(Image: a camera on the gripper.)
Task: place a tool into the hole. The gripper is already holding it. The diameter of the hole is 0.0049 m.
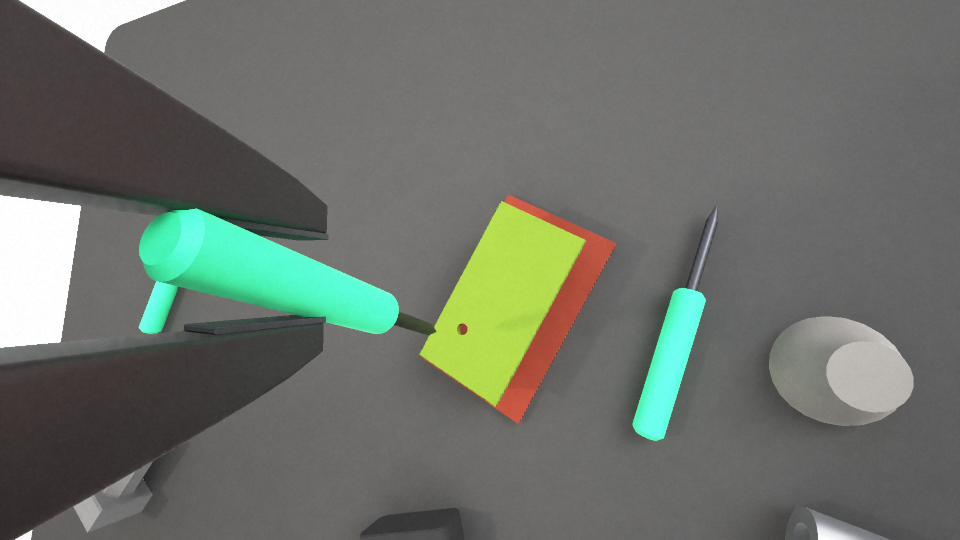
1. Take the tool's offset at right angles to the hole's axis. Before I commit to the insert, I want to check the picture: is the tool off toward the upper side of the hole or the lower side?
It's off toward the lower side in the picture.
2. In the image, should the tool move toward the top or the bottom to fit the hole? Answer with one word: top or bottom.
top
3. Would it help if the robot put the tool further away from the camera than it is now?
No
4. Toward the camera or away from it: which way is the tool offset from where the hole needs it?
Away
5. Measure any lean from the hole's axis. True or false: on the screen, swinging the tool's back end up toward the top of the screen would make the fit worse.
True
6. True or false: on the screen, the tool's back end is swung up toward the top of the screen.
True
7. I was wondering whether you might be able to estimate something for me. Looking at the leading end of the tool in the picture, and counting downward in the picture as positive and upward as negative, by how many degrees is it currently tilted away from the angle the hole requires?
+8°
